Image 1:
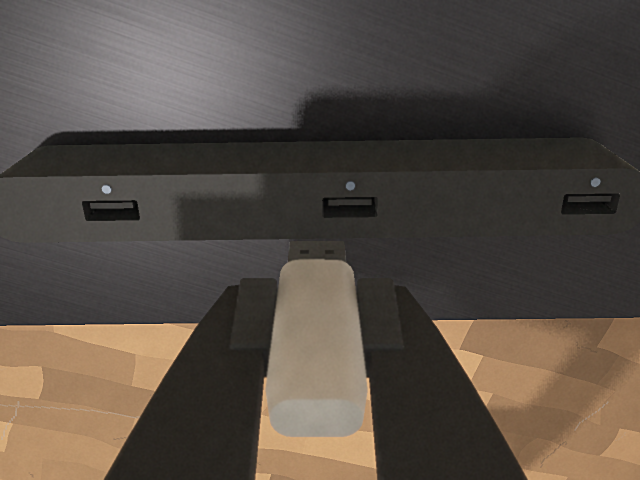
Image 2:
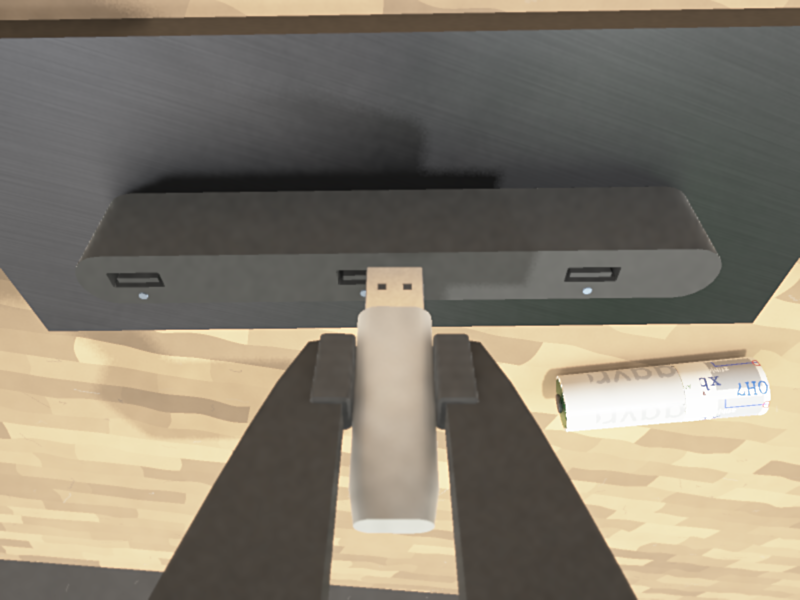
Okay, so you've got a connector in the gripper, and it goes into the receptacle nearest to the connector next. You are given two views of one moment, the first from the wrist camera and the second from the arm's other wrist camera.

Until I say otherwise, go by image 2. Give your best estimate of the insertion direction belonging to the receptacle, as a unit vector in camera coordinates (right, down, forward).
[0.00, -0.74, 0.67]
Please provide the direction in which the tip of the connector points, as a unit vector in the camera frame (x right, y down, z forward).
[0.00, -0.77, 0.64]
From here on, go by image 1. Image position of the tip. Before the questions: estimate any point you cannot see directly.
[317, 249]
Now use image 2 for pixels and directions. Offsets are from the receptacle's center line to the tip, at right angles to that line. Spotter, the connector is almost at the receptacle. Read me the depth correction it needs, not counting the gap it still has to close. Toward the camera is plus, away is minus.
-7.8 mm
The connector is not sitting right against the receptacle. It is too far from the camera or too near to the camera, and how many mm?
Too near to the camera, by 7.8 mm.
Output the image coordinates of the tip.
[394, 273]
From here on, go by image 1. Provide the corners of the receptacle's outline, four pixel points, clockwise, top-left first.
[322, 197], [378, 196], [377, 217], [322, 217]
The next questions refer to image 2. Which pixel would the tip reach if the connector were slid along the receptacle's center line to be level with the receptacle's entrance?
[394, 254]
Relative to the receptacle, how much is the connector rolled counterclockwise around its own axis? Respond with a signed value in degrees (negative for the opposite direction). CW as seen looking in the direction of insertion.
-1.1
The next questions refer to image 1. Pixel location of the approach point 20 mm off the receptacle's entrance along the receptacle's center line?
[354, 248]
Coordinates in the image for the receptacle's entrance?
[350, 207]
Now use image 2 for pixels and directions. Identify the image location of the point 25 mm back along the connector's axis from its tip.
[394, 371]
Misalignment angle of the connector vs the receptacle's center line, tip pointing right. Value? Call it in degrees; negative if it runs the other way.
0.0
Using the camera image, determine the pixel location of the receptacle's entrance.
[363, 277]
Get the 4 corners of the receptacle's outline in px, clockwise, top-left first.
[335, 270], [389, 269], [390, 284], [337, 284]
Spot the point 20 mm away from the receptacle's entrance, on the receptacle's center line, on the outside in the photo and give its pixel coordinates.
[359, 345]
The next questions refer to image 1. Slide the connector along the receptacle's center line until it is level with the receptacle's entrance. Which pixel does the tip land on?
[317, 237]
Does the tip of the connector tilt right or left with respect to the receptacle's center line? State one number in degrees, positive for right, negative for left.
-0.3
